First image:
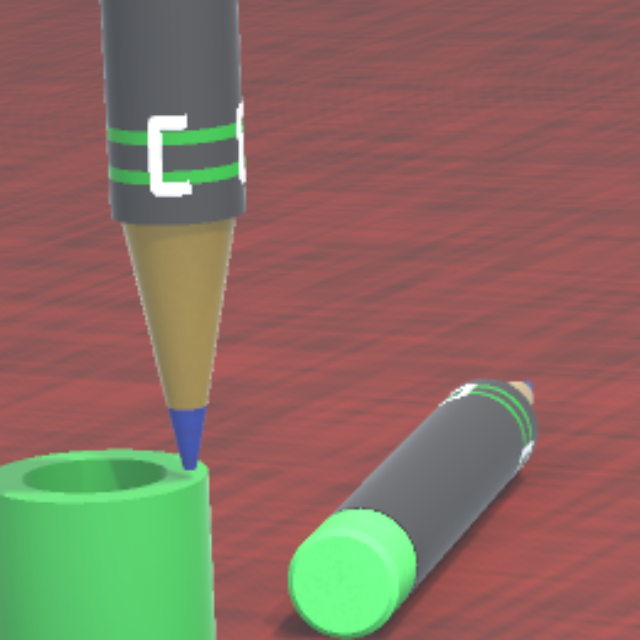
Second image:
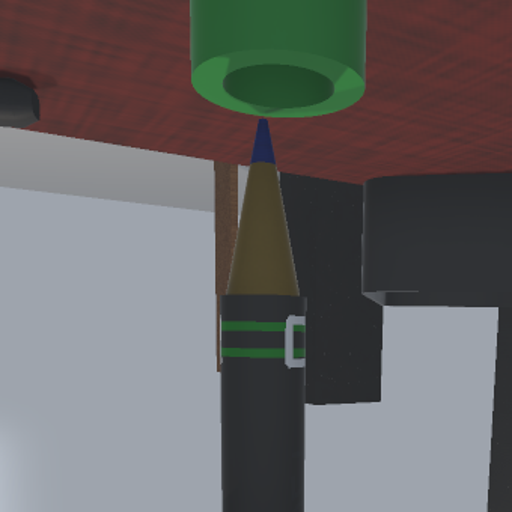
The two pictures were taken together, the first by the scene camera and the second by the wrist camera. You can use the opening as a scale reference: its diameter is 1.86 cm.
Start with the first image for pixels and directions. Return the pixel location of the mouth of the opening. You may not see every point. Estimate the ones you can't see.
(94, 475)

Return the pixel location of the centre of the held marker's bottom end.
(189, 468)

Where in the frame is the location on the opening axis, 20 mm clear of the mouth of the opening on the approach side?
(86, 318)

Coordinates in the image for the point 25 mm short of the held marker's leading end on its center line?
(181, 269)

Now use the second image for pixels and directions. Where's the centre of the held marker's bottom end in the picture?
(263, 120)

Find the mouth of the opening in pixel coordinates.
(279, 88)

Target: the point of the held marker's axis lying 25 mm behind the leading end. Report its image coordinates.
(263, 259)

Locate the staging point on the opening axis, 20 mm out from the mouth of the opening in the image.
(278, 213)

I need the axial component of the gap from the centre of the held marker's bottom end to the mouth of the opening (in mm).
1

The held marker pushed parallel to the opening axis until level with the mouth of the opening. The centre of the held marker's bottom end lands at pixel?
(263, 113)

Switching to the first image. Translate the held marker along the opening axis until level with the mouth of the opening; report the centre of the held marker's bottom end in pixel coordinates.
(190, 478)

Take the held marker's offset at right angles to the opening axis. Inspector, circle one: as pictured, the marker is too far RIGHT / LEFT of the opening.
Right

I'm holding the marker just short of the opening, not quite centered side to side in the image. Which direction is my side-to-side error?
Rightward.

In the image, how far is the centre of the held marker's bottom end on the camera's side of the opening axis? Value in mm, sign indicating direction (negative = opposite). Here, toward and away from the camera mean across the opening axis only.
4

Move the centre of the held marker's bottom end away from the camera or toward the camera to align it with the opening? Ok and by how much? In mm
4 mm away
